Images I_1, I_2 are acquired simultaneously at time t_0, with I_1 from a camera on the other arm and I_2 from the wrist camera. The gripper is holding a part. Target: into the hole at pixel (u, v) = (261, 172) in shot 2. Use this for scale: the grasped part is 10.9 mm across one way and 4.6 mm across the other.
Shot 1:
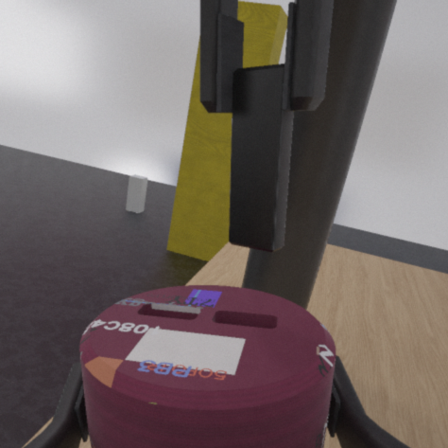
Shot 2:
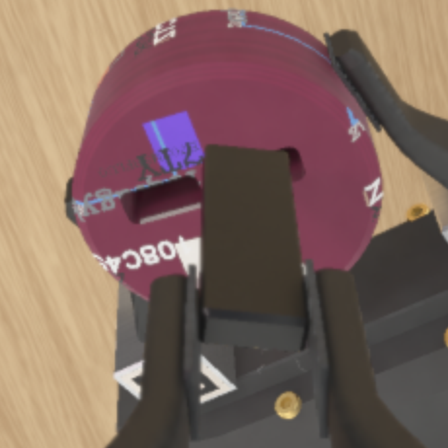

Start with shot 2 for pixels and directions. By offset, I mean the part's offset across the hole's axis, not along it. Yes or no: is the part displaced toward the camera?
Yes

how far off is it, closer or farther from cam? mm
closer, 9.7 mm

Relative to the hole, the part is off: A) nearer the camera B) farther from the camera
A

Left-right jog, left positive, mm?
-2.2 mm

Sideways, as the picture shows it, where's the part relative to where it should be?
Too far left

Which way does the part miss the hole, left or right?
left

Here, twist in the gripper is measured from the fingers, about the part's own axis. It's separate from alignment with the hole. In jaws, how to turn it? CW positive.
-10°

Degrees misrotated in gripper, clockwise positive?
+10°

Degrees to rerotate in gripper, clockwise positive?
-10°

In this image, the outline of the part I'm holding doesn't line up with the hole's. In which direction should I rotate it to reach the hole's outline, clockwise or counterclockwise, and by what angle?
Counterclockwise, 25°.

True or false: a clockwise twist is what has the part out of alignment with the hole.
True

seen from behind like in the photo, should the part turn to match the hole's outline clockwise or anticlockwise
anticlockwise
